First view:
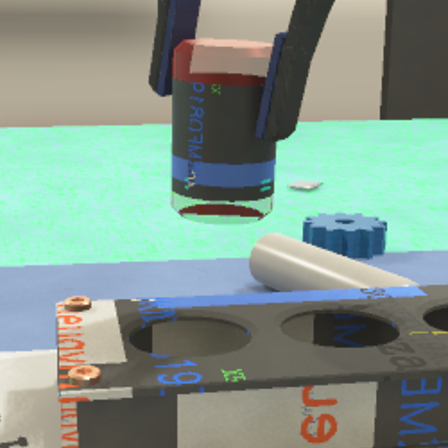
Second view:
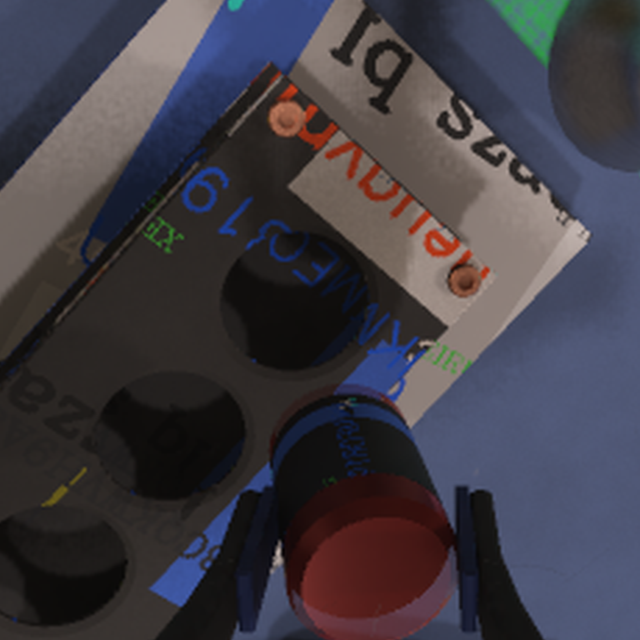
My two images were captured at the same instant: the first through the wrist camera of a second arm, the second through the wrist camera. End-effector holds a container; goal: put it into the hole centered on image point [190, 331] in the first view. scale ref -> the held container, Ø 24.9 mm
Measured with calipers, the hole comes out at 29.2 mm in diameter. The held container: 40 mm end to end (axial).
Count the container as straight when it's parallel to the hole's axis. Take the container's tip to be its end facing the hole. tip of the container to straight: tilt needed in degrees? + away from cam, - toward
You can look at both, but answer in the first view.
-1.7°
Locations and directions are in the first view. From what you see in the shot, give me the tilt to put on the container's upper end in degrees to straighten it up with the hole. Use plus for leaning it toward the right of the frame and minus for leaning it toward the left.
-1.8°
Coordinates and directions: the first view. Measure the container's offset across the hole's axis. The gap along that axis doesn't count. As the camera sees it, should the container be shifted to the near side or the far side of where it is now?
the near side
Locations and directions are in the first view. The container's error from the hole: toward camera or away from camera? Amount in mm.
Away from camera, 16.0 mm.
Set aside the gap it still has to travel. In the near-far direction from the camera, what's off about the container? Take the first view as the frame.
It's too far from the camera.
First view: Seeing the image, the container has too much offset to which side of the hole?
The right
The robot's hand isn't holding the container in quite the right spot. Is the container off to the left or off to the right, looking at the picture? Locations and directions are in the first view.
It's off to the right.
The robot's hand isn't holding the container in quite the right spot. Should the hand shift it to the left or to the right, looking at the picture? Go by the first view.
It should shift it to the left.
